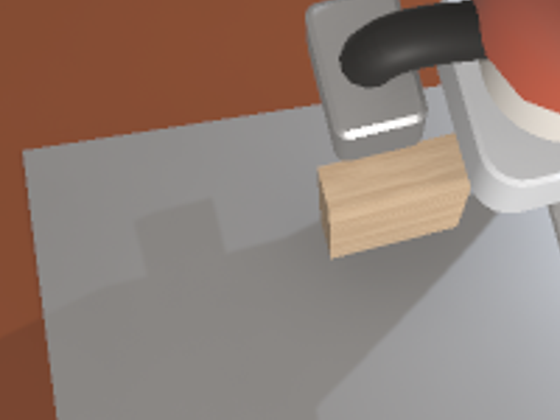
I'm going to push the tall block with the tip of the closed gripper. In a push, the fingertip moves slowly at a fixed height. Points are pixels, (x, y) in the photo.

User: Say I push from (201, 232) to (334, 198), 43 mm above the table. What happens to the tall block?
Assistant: It slides along with almost no turn.
